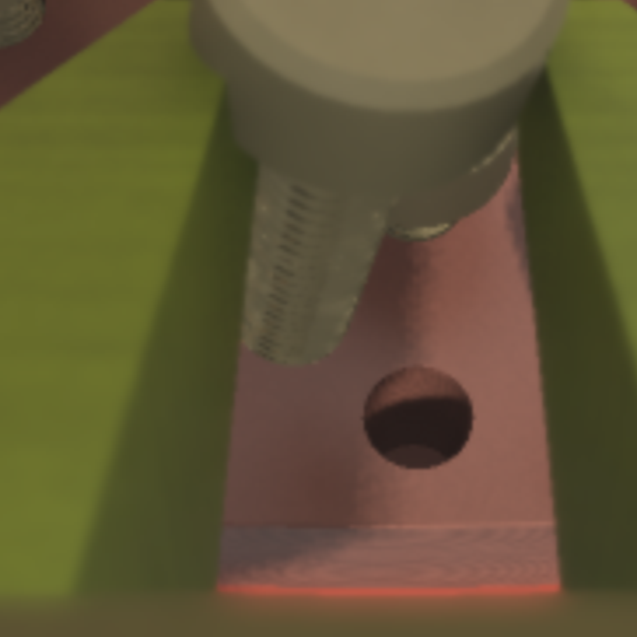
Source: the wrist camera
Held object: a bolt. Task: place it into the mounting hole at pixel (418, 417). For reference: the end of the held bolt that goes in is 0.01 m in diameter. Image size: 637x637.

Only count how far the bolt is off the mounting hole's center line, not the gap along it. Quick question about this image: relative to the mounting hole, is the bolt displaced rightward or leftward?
It's displaced leftward.
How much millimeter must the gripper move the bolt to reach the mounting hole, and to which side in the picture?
11 mm to the right
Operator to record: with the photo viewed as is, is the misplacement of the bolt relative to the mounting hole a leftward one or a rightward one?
Leftward
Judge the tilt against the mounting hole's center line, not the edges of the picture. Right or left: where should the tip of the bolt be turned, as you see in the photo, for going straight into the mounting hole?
right
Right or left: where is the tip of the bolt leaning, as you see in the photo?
left
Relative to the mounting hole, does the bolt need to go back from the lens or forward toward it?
Forward toward the lens, 2 mm.
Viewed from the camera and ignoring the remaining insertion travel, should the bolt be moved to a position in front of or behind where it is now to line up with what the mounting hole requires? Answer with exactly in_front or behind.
in_front
